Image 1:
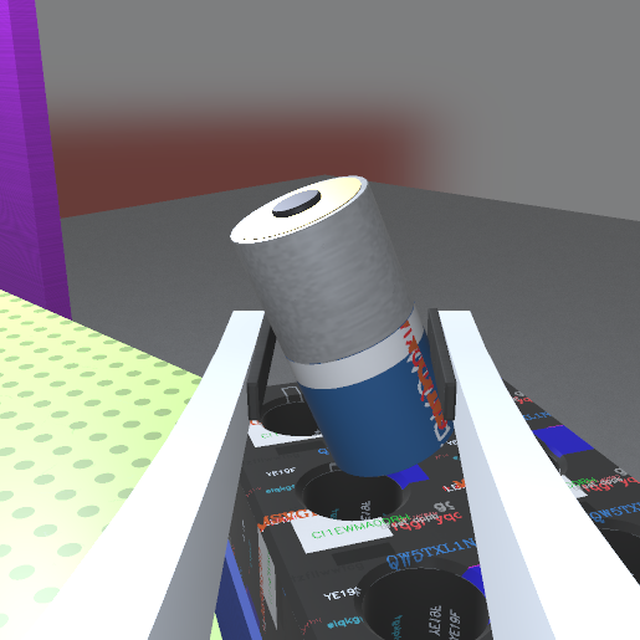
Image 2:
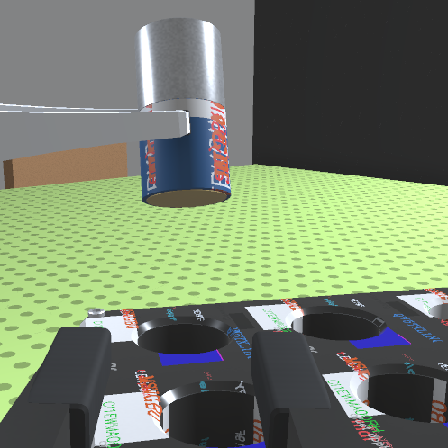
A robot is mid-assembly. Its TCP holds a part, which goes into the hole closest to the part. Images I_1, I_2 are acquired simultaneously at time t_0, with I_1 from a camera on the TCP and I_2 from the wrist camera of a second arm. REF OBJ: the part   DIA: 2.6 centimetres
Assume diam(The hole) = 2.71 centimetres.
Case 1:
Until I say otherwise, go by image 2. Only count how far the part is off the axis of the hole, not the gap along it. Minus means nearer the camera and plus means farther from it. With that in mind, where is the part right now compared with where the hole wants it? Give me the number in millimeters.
+7.1 mm
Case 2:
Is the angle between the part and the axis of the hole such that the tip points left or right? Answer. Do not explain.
Right
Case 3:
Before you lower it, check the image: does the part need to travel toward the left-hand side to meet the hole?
Yes
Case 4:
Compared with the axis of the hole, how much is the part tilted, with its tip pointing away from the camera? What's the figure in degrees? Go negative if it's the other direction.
-21
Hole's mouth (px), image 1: (425, 599)
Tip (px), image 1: (394, 434)
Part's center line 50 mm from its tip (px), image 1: (298, 207)
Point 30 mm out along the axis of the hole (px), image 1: (429, 474)
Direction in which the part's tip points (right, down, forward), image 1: [0.36, 0.85, 0.38]
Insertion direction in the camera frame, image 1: [0.00, 0.95, 0.31]
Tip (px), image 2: (186, 199)
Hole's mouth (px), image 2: (183, 333)
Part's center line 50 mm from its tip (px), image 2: (177, 37)
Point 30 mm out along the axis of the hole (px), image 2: (182, 234)
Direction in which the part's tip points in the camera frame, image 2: [0.06, 0.99, -0.14]
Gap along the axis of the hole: 38.9 mm
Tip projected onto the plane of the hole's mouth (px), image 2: (187, 325)
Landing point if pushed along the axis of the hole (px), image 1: (391, 599)
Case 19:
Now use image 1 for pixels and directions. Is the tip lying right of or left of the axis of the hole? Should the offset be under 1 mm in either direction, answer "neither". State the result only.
Left
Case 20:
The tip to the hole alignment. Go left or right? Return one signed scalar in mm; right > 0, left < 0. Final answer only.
7.2
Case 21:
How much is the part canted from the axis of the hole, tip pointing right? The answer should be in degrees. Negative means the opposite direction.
20
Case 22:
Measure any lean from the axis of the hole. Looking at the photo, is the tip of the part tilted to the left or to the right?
To the right.
